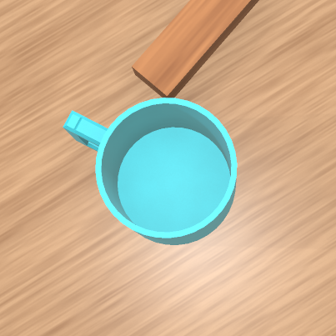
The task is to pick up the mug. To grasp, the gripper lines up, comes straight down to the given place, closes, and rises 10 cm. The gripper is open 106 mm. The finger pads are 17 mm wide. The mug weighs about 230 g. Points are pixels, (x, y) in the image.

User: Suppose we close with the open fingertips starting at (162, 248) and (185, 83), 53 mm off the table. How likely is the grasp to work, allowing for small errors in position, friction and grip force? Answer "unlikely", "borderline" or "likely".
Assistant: likely
